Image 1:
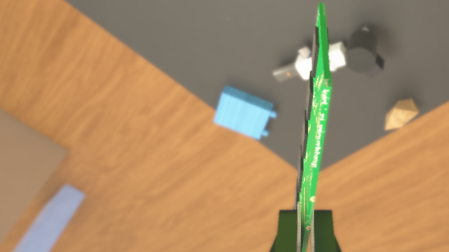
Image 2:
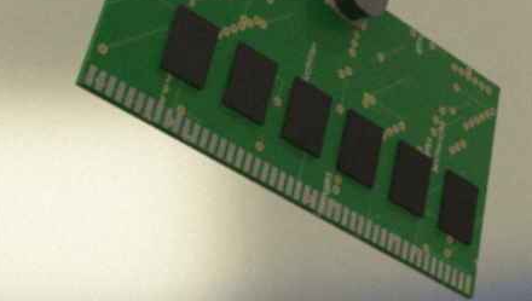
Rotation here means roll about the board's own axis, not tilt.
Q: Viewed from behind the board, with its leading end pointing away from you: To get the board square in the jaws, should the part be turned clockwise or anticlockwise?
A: anticlockwise
